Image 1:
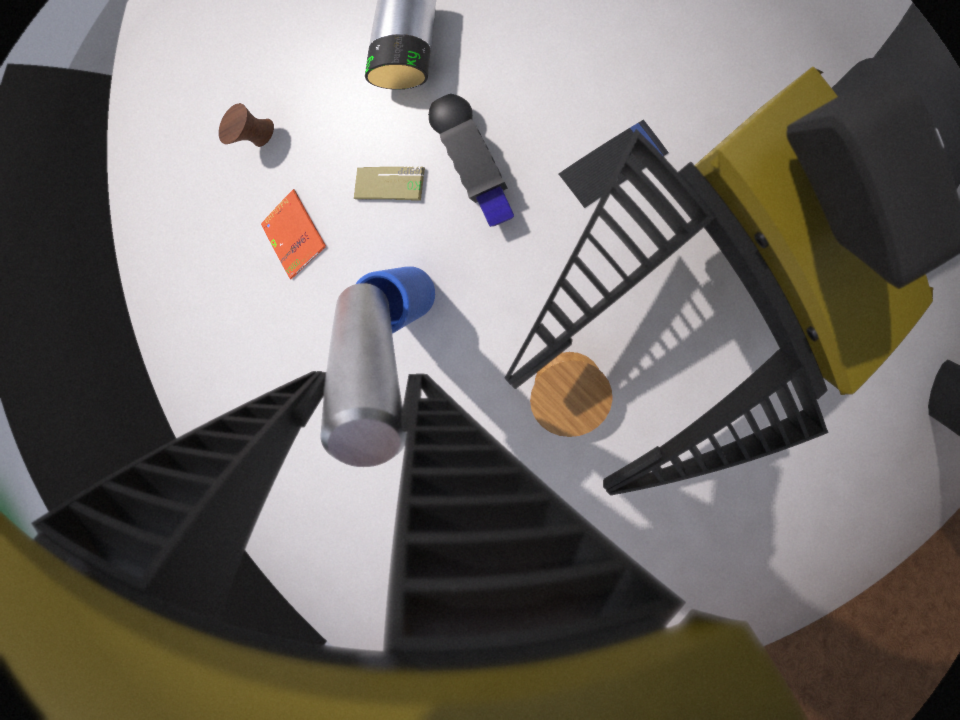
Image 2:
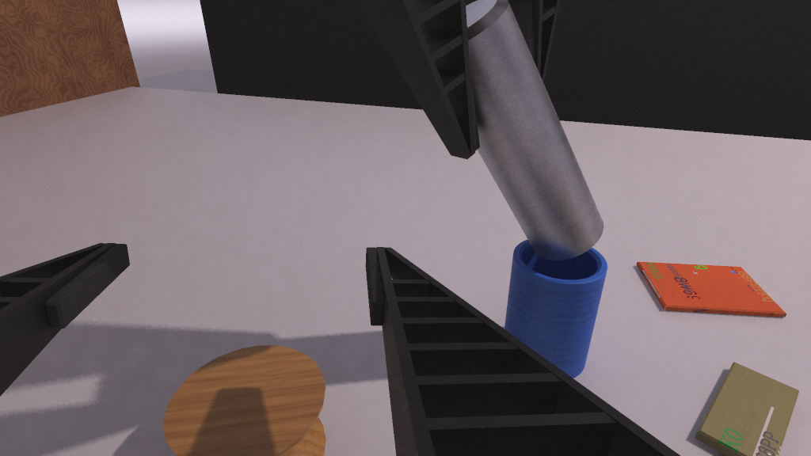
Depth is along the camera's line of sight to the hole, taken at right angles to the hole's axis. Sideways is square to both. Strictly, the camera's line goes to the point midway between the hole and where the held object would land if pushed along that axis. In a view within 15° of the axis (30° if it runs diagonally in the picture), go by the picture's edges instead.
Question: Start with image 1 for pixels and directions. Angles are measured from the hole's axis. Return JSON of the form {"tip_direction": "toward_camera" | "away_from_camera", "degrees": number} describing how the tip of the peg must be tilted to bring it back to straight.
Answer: {"tip_direction": "toward_camera", "degrees": 19.4}

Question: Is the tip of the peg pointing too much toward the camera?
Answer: No

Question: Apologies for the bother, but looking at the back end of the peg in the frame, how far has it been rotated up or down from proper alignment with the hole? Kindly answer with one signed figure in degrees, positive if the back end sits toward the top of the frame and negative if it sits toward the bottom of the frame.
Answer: -25.5°

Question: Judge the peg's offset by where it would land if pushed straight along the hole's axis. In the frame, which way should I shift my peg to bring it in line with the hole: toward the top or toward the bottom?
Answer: bottom

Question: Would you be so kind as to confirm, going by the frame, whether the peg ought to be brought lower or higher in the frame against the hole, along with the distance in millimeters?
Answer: Lower, 1.7 mm

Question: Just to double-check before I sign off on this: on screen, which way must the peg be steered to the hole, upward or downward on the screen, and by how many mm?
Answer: Downward, 1.7 mm

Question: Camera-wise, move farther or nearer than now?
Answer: Nearer

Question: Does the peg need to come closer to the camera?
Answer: Yes.
